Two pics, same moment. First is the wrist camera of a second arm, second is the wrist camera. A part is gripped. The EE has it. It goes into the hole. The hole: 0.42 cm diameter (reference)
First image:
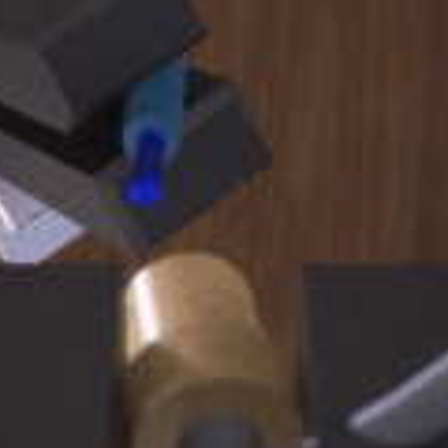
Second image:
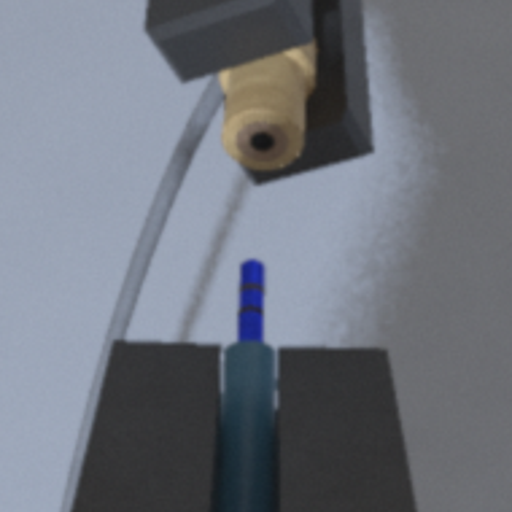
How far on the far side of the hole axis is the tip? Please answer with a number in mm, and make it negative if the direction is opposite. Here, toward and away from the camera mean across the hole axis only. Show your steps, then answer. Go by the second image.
The second image: tip at (252, 263), hole at (262, 141)
The first image: tip at (144, 195), hole at (187, 308)
Let g be the gap along the axis, d the offset away from the second image's camera, and s the offset to the right in the second image
s ≈ 0.0 mm
In the second image it looks 16.7 mm out along the axis: 0.67 g + 0.74 d = 16.7
In the first image it looks -1.9 mm across the axis (right is positive): 0.96 d + 0.29 s = -1.9
Solving: g = 27.1 mm, d = -2.0 mm
=> -2.0

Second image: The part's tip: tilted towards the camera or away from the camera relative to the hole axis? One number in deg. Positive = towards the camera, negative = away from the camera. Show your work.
Tip at (252, 263)
30 mm back along its center line: (246, 466)
If it were straight, that would be at (238, 448)
The difference has a component of 18.9 px away from the camera
At about 4.37 px/mm, that's 18.9 / 4.37 = 4.3 mm
Its back end leans asin(4.3 / 30) = 8° that way, so its tip points towards the camera
=> 8

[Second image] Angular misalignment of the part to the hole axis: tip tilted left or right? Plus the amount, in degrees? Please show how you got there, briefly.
Tip at (252, 263)
30 mm back along its center line: (246, 466)
If it were straight, that would be at (238, 448)
The difference has a component of 9.5 px right
At about 8.23 px/mm, that's 9.5 / 8.23 = 1.2 mm
Its back end leans asin(1.2 / 30) = 2° that way, so its tip points left
=> 2° left
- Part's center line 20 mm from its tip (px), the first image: (153, 119)
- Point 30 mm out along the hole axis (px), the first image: (157, 176)
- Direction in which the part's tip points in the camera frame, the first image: [-0.02, 0.40, -0.92]
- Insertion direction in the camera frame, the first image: [0.13, 0.37, -0.92]
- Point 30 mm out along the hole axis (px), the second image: (250, 289)
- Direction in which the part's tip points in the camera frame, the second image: [0.01, -0.80, 0.60]
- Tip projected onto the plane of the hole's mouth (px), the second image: (263, 132)
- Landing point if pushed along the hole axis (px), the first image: (169, 317)
